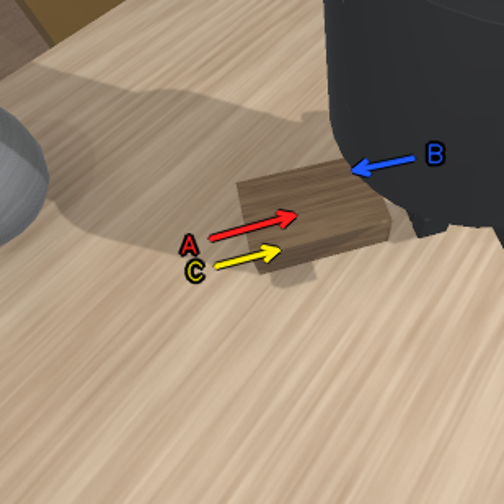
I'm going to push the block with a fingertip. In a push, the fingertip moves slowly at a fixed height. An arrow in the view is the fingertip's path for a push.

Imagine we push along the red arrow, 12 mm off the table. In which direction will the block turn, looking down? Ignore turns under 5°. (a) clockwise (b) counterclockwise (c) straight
c
